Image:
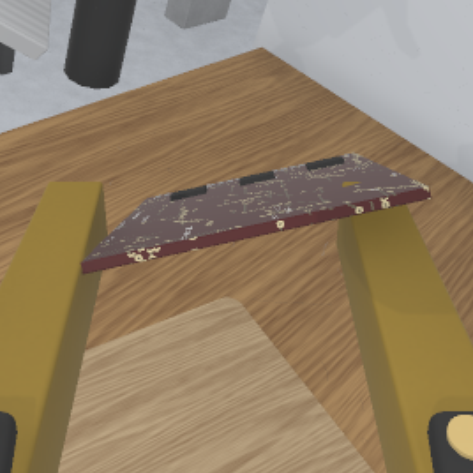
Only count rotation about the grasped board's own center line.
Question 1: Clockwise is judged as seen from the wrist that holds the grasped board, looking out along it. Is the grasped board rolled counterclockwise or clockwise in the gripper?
counterclockwise
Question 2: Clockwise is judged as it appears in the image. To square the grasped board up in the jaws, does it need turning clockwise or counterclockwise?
clockwise
